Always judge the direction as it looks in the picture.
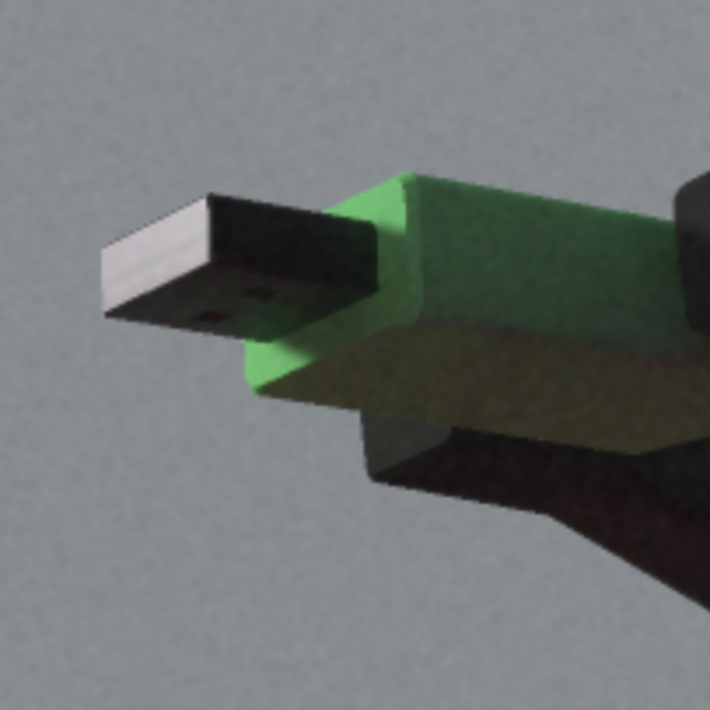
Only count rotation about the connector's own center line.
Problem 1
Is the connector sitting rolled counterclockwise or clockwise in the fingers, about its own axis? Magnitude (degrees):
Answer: 5° clockwise
